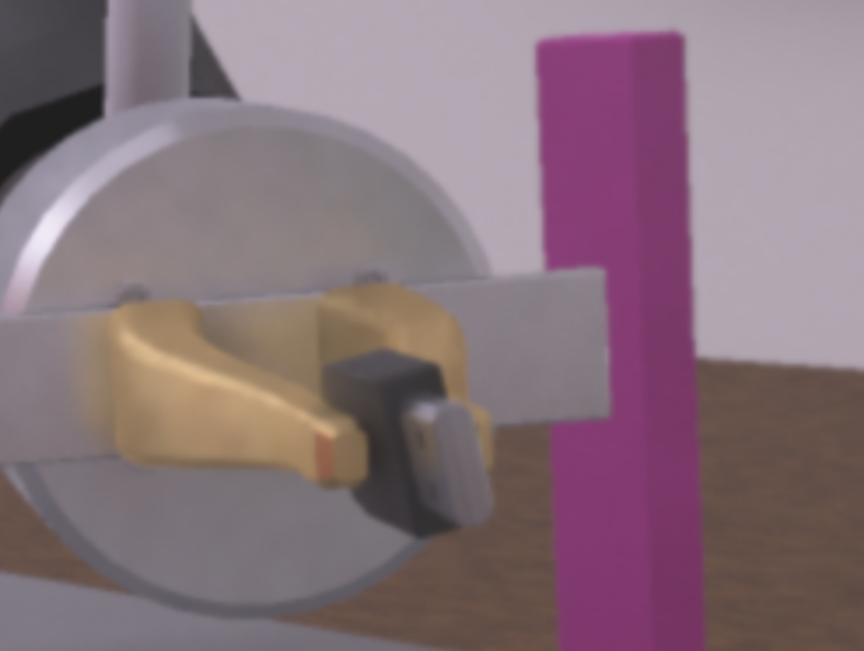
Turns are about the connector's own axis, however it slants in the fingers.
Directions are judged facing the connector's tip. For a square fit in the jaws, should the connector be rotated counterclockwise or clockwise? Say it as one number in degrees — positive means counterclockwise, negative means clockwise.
-10.7

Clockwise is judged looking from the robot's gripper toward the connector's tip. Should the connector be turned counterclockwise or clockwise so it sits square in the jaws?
counterclockwise
